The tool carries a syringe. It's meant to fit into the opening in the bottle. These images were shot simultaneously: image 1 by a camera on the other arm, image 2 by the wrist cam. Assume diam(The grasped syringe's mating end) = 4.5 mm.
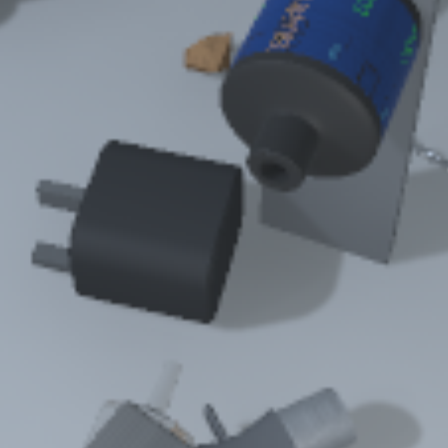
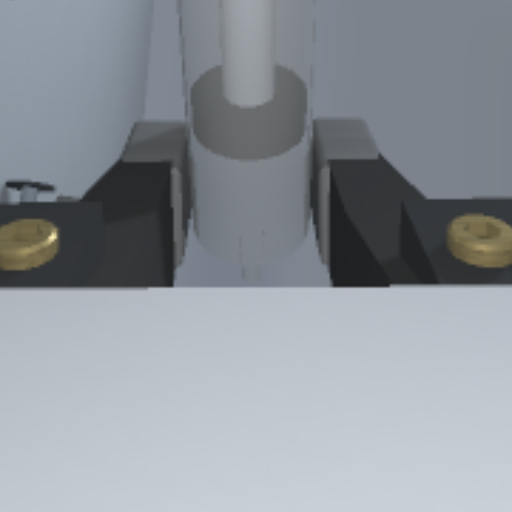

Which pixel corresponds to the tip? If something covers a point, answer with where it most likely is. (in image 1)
(174, 364)
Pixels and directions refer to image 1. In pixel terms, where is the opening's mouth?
(274, 172)
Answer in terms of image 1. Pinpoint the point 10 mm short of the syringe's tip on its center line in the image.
(155, 408)
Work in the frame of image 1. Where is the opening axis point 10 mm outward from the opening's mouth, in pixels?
(257, 206)
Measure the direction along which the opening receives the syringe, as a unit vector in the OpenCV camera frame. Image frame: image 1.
[0.36, -0.73, 0.57]
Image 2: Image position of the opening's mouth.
(223, 456)
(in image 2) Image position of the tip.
(251, 275)
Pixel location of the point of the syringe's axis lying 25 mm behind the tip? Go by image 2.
(250, 168)
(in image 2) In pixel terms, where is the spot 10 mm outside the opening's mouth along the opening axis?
(227, 427)
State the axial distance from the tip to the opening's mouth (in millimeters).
52.9
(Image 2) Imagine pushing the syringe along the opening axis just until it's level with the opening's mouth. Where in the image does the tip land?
(225, 448)
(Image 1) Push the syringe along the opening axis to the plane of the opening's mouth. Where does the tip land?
(267, 169)
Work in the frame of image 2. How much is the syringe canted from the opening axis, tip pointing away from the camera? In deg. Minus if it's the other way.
+1
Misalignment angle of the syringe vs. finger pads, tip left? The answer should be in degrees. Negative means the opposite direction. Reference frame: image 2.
0
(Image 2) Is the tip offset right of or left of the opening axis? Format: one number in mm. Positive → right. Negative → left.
+0.2
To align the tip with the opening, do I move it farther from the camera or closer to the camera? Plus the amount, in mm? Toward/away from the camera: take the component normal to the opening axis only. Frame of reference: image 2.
1.7 mm closer
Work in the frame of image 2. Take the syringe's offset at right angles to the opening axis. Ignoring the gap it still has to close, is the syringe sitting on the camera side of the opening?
No
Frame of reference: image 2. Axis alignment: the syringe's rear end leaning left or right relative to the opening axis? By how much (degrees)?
7° left
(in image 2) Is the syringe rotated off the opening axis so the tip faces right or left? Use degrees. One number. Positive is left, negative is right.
-7
